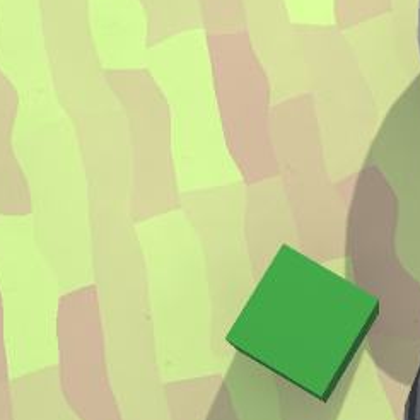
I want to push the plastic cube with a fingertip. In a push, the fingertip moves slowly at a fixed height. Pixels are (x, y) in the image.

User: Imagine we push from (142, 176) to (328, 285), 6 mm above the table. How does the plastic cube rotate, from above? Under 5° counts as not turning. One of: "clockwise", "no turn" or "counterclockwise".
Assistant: clockwise
